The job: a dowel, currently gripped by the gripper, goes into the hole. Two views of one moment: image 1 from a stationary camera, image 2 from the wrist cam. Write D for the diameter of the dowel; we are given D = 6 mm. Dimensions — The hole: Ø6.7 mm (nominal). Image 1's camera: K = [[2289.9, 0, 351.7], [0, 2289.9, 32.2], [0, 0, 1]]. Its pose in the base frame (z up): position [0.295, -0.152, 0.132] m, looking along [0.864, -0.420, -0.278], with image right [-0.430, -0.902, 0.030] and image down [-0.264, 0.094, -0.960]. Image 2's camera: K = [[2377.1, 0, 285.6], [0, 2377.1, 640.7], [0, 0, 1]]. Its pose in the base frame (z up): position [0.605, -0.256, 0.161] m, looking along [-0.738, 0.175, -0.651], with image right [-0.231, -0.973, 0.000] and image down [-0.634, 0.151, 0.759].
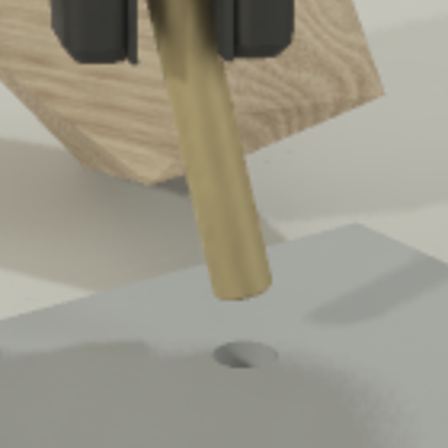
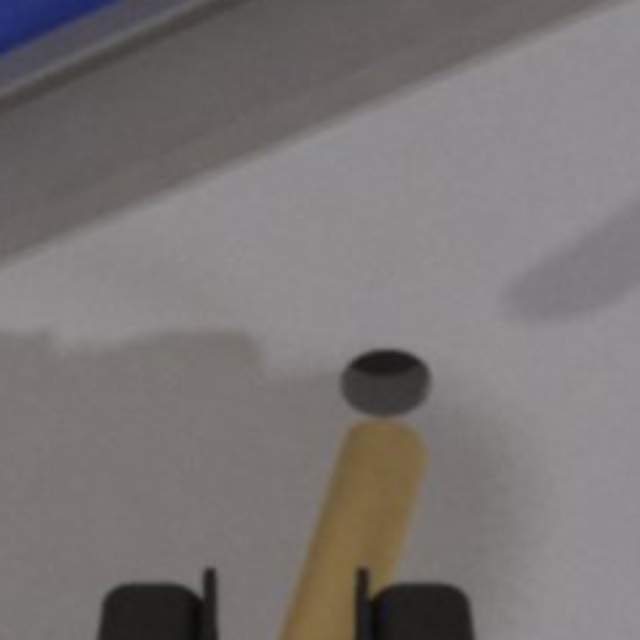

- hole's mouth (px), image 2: (386, 383)
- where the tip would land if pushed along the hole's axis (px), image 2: (382, 383)
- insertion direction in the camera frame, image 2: [0.00, -0.76, 0.65]
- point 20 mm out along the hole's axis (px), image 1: (248, 165)
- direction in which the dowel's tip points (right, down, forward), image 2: [0.21, -0.65, 0.73]
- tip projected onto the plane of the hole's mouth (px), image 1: (243, 354)
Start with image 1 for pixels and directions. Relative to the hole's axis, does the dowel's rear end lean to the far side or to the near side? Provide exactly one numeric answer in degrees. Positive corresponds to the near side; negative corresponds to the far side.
-5
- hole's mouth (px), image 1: (245, 354)
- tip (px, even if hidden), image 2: (385, 449)
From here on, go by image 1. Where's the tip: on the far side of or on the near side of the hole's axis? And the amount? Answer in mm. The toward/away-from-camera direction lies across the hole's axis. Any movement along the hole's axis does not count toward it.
0 mm
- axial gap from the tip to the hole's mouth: 7 mm
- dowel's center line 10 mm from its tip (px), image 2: (358, 538)
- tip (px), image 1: (244, 291)
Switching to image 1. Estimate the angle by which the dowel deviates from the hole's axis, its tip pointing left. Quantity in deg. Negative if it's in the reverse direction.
-13
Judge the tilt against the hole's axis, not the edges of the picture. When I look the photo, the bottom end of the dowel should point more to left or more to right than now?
left
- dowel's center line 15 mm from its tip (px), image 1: (211, 148)
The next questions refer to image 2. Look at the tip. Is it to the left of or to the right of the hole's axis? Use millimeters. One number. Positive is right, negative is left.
0
